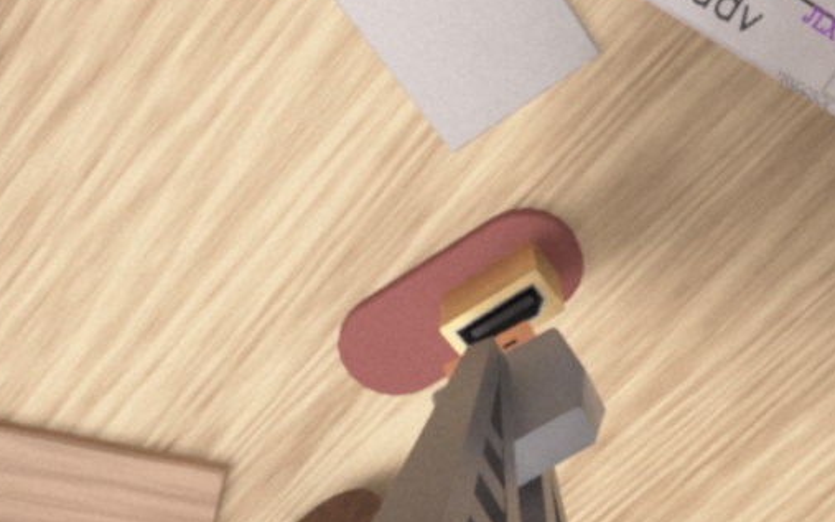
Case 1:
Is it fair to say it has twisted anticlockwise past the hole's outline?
No
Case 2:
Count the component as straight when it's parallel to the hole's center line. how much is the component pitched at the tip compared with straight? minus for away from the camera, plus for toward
-6°
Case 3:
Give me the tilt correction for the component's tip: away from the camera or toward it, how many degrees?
Toward the camera, 6°
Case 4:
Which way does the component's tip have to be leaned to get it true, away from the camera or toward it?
Toward
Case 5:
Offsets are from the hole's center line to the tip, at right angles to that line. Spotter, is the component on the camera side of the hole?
No
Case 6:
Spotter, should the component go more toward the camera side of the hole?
Yes
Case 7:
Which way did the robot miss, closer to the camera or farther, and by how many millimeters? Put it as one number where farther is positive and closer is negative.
+1.2 mm
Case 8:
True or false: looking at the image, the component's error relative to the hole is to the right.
False
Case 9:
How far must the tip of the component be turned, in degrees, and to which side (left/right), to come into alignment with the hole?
11 degrees, right
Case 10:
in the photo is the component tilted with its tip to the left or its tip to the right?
left
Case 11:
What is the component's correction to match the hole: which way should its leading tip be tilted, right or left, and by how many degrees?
Right, 11 degrees
